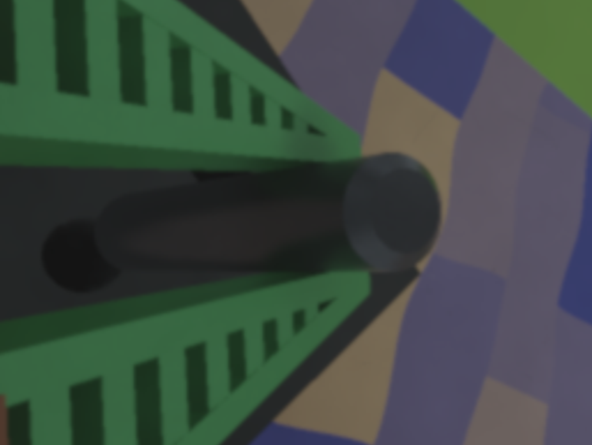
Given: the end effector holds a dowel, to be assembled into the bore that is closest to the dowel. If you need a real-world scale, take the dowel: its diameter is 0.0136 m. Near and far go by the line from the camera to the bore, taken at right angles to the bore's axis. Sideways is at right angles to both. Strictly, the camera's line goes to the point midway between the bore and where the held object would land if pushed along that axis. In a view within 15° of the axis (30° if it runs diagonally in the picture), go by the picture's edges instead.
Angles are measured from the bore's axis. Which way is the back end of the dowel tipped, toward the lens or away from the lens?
Toward the lens
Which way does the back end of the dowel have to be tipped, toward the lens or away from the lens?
Away from the lens
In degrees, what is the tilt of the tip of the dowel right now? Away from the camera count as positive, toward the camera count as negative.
+6°
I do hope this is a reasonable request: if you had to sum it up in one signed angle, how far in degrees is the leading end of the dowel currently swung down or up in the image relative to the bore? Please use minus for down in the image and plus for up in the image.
+8°
